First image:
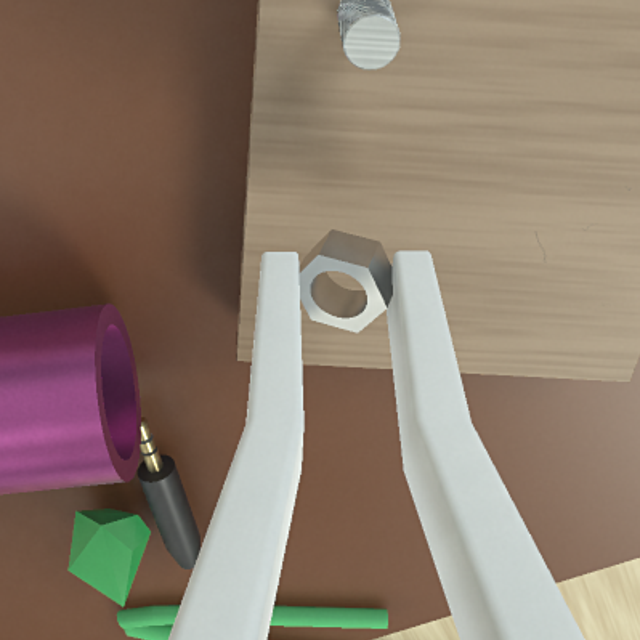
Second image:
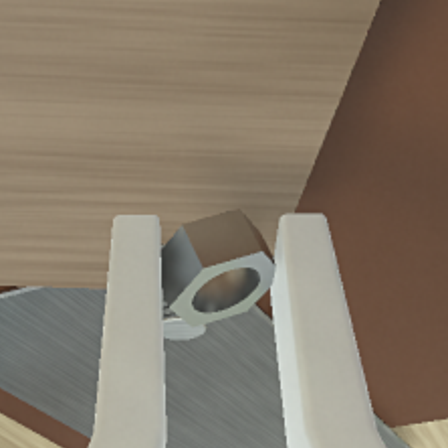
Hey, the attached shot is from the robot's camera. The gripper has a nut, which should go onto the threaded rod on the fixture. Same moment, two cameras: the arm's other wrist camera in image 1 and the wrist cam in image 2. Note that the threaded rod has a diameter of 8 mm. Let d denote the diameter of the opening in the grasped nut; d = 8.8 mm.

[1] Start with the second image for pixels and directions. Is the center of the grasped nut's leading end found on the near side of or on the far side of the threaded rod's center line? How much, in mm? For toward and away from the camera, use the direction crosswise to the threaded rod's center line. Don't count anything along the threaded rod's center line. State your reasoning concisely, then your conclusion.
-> The second image: leading end at [204, 246], threaded rod at [180, 330]
The first image: leading end at [351, 267], threaded rod at [372, 43]
Let g be the gap along the axis, d the offset away from the second image's camera, and s the offset to the right in the second image
s ≈ 3.5 mm
In the second image it looks -10.1 mm out along the axis: 0.91 g + 0.41 d = -10.1
In the first image it looks 30.7 mm out along the axis: 0.35 g - 0.91 d - 0.22 s = 30.7
Solving: g = 3.8 mm, d = -33.1 mm
Answer: Near side, 33.1 mm

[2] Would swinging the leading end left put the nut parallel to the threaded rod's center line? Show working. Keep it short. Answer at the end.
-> Leading end at [204, 246]
10 mm back along its center line: [237, 312]
If it were straight, that would be at [206, 321]
The difference has a component of 30.3 px right
At about 8.5 px/mm, that's 30.3 / 8.5 = 3.6 mm
Its rear end leans asin(3.6 / 10) = 21° that way, so its leading end points left
Answer: No

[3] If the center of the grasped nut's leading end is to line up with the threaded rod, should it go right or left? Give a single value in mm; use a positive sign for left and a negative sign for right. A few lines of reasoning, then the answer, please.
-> Leading end at [204, 246], threaded rod at [180, 330]
Gap along the axis ≈ 3.7 mm
Pushed straight on, it lands at [203, 220]
Its miss has a component of 25.9 px right
Scale that way ≈ 7.39 px/mm
Offset = 25.9 / 7.39 = 3.5 mm
Answer: 3.5

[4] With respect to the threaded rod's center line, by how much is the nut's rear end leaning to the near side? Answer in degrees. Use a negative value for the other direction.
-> 5
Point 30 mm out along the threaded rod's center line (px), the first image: [396, 139]
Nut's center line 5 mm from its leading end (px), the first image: [342, 287]
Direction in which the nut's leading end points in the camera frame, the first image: [0.37, -0.64, 0.67]
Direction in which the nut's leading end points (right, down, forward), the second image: [-0.34, -0.80, 0.49]
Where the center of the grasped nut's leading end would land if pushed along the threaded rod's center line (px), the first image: [350, 254]

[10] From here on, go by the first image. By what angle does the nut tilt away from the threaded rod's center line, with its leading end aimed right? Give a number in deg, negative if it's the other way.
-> 21

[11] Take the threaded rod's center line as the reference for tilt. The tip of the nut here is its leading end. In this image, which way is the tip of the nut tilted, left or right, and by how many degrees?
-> Right, 21 degrees
